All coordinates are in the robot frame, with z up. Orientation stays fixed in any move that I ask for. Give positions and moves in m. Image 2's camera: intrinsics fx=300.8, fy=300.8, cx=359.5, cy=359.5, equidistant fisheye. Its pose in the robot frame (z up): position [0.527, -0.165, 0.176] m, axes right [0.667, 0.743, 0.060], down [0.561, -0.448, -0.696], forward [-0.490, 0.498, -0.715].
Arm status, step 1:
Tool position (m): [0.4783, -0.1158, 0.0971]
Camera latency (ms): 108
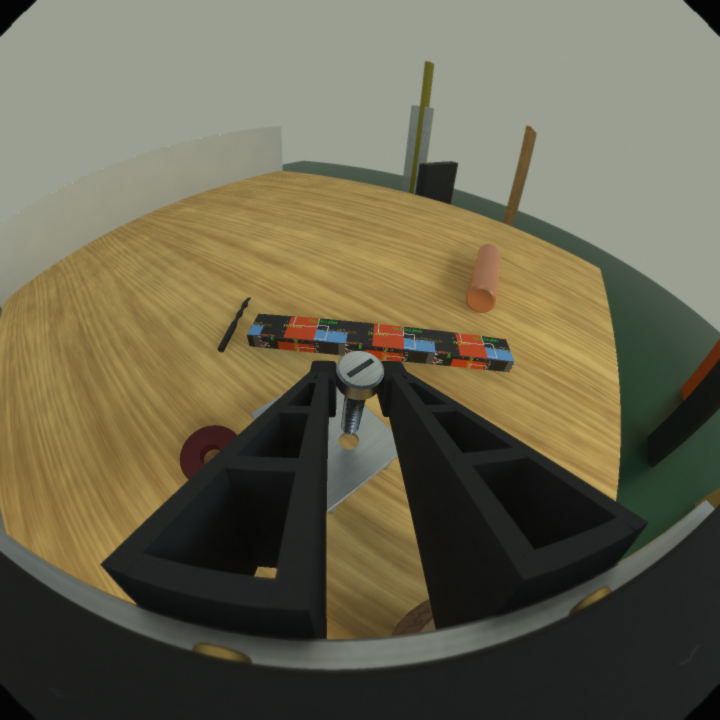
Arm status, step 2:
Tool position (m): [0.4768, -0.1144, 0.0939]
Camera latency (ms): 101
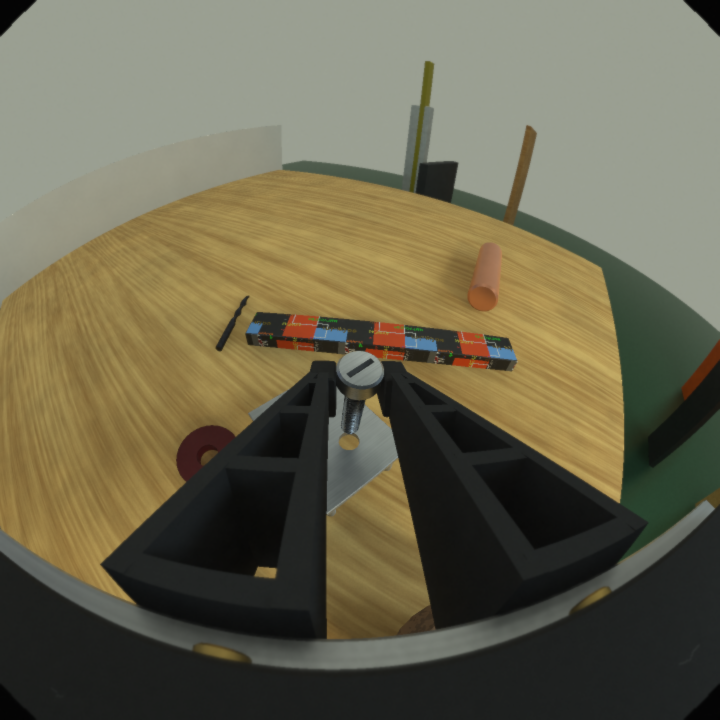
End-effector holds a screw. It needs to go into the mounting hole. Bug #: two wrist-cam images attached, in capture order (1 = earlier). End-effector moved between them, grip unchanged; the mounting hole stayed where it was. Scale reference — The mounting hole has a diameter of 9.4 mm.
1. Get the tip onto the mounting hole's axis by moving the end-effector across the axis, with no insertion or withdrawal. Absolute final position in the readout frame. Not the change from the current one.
[0.4789, -0.1164, 0.0939]

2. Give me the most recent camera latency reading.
101 ms

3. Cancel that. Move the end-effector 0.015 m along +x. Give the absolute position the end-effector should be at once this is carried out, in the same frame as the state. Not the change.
[0.4918, -0.1144, 0.0939]

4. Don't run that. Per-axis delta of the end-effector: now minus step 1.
[-0.0015, 0.0014, -0.0032]
